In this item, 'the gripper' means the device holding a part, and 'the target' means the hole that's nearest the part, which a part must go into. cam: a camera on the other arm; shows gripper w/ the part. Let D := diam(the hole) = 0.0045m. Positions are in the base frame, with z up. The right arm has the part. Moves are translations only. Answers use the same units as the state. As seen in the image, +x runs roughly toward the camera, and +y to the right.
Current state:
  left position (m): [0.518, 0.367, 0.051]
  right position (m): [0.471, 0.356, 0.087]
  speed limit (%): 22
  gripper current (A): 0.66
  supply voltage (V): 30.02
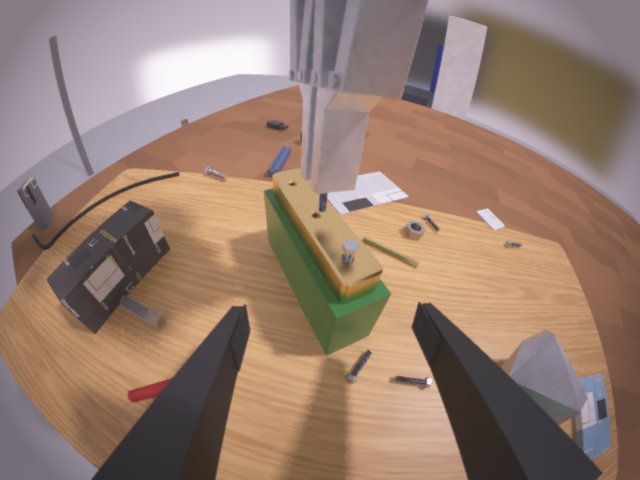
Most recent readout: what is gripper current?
0.66 A
